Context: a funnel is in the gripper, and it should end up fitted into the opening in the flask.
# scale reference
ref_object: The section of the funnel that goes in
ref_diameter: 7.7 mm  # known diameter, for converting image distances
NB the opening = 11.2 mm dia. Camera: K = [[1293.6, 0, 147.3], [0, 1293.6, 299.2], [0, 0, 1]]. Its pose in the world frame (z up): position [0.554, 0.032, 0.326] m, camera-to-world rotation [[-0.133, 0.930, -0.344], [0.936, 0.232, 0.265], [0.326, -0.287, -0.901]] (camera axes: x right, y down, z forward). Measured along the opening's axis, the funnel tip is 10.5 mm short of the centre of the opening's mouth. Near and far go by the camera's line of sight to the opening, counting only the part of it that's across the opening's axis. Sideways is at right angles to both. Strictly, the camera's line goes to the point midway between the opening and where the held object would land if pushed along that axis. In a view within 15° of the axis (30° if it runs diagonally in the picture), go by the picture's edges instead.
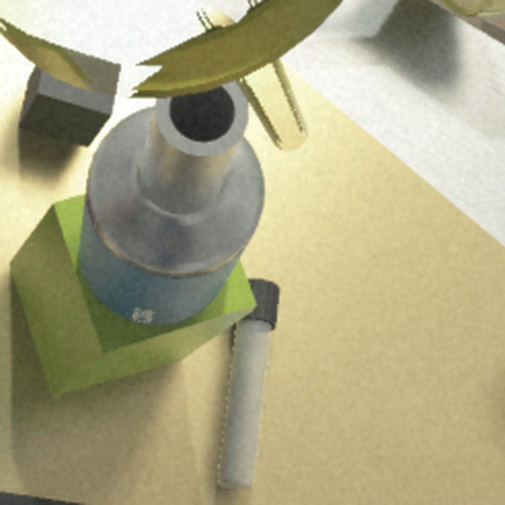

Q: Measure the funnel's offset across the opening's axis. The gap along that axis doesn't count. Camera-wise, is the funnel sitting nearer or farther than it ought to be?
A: nearer

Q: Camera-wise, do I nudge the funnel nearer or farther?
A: farther

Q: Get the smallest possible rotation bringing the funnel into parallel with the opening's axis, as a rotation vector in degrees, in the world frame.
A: [-20, -3, 2]

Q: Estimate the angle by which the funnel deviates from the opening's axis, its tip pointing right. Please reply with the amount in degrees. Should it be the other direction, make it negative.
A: 19

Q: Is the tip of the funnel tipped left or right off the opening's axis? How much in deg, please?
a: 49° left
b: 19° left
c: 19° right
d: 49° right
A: c

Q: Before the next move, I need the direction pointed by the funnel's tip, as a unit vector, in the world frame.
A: [-0.16, 0.55, -0.82]

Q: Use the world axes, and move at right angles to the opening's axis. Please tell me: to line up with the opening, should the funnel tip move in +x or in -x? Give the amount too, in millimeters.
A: -x, 5 mm

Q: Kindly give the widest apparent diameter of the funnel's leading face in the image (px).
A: 39 px

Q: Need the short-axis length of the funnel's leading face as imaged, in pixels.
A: 35 px

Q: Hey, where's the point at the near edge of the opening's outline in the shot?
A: [189, 139]

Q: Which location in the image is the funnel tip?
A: [289, 132]

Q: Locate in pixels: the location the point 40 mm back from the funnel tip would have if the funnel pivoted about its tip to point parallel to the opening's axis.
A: [346, 26]

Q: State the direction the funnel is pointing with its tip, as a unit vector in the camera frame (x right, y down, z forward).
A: [0.27, 0.22, 0.94]

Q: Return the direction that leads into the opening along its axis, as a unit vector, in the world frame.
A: [-0.12, 0.23, -0.96]

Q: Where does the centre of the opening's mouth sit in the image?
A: [202, 110]

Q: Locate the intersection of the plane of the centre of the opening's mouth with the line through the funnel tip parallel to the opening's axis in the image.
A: [277, 154]
